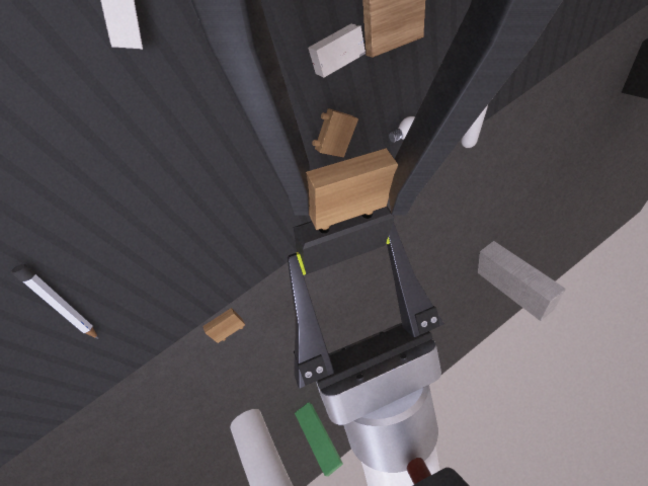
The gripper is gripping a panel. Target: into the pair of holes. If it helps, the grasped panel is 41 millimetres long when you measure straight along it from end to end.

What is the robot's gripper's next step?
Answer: It's lined up and straight, so push it straight in.
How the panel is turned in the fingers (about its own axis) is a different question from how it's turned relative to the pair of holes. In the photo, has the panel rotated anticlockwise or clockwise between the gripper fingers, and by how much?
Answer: It has rotated 22.4° anticlockwise between the fingers.
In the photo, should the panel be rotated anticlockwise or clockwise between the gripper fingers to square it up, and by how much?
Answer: It should be rotated 22.4° clockwise between the fingers.
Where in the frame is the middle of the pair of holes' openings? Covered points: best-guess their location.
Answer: (345, 221)
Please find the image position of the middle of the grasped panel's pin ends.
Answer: (346, 218)
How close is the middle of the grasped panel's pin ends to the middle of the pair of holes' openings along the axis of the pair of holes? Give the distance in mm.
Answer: 3.2 mm
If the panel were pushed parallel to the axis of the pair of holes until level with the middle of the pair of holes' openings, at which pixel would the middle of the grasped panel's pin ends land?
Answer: (346, 221)
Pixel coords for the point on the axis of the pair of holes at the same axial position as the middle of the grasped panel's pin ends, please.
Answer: (346, 218)
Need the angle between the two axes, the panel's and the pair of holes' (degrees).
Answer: 0.3 deg
